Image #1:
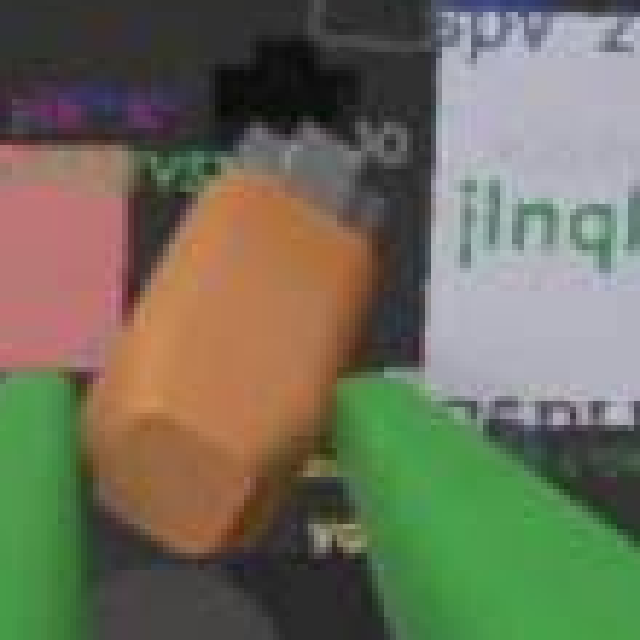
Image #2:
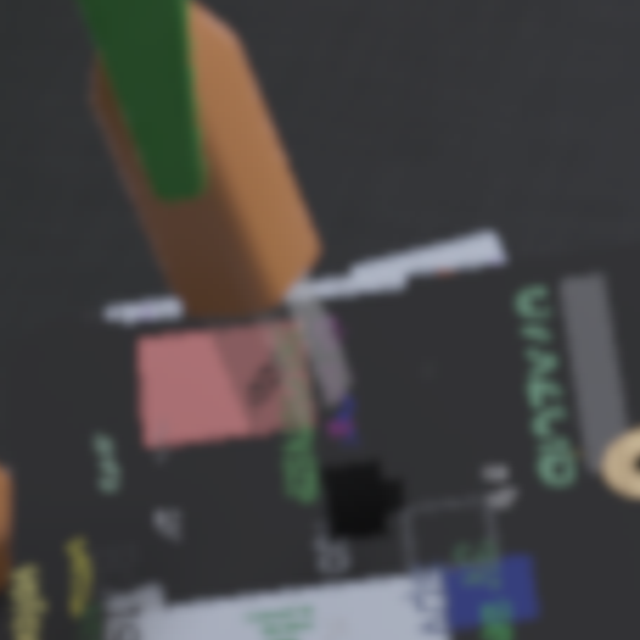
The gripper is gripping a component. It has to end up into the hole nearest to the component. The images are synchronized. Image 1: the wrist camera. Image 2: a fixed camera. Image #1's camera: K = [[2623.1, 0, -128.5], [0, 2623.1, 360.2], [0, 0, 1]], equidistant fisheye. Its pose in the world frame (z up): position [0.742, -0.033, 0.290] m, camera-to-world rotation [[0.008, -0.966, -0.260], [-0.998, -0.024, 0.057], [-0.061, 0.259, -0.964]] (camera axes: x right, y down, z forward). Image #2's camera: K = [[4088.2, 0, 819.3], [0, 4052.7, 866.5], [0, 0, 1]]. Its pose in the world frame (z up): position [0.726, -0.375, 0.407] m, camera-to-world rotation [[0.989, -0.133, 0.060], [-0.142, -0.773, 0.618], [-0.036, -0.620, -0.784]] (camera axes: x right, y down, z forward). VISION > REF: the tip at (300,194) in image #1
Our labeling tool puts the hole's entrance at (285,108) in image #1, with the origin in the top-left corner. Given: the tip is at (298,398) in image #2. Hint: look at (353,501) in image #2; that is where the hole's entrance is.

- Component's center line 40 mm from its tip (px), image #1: (195,431)
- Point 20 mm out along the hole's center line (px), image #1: (310,152)
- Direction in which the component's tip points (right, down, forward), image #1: [0.31, -0.43, 0.85]
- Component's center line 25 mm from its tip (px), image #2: (217,202)
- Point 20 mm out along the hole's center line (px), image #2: (329,374)
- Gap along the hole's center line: 17 mm
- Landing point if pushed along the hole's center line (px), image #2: (319,504)
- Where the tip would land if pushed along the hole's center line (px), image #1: (281,154)

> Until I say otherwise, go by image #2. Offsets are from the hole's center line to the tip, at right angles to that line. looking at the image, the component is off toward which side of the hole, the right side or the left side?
the left side

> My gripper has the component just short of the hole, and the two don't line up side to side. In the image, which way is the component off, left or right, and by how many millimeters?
Left, 4 mm

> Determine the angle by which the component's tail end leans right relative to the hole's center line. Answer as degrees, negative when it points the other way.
-10

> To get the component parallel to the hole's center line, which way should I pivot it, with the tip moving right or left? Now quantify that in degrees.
Left, 10°

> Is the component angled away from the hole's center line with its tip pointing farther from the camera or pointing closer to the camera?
Closer

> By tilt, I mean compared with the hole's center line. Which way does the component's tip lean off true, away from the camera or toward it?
Toward

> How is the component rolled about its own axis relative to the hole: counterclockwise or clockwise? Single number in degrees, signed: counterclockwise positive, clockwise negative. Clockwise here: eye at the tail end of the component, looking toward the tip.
-27

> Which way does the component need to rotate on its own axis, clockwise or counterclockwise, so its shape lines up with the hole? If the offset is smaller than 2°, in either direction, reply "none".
Counterclockwise

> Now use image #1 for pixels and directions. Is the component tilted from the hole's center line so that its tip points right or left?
Right
